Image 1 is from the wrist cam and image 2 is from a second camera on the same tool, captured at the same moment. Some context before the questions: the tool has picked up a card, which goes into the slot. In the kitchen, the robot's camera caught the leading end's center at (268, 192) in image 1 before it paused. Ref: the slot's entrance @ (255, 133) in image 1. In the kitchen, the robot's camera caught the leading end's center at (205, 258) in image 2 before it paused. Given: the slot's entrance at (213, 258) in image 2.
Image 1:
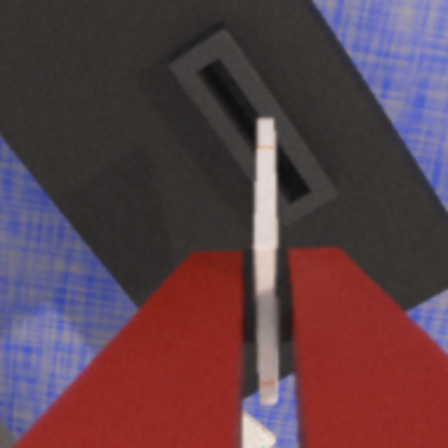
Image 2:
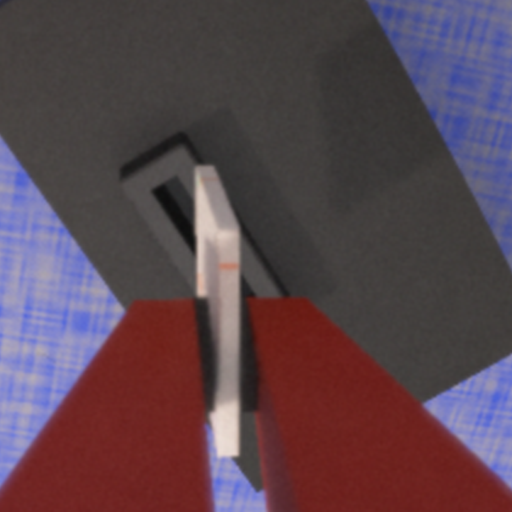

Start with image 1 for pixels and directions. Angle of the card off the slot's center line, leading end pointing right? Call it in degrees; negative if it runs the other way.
1
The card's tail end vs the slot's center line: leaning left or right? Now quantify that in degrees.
Left, 1°
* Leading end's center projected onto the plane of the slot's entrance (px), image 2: (200, 225)
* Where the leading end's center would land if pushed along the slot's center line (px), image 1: (267, 162)
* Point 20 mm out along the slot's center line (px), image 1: (255, 185)
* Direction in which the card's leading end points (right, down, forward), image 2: [-0.05, -0.31, 0.95]
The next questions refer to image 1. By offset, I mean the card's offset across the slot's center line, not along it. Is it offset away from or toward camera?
Away
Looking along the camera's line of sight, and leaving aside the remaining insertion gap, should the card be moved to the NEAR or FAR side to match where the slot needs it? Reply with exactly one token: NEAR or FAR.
NEAR
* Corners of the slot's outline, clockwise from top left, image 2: (150, 190), (176, 174), (273, 322), (248, 336)
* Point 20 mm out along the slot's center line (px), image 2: (223, 322)
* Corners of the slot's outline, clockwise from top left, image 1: (195, 72), (218, 57), (312, 191), (289, 204)
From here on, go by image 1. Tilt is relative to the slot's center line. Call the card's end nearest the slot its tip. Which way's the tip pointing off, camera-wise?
Toward the camera.
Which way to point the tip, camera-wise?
Away from the camera.
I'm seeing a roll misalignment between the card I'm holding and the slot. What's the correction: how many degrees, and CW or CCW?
31° CCW
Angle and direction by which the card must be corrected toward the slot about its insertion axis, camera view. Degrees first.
31° counterclockwise
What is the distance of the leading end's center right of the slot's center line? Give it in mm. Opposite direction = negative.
1.9
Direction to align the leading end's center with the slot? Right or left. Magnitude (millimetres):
Left, 1.9 mm
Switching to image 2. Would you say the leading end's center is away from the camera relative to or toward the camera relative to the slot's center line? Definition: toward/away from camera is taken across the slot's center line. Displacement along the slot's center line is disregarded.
Toward
